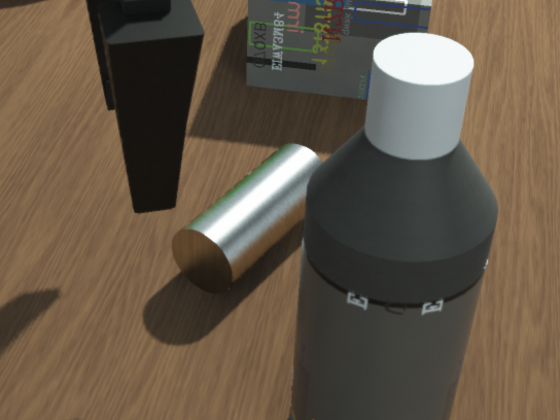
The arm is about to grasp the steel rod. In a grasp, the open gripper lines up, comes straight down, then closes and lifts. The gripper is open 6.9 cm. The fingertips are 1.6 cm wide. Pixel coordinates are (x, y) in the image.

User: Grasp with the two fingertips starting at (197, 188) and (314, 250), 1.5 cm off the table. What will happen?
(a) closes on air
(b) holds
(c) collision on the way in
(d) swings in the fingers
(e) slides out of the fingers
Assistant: b
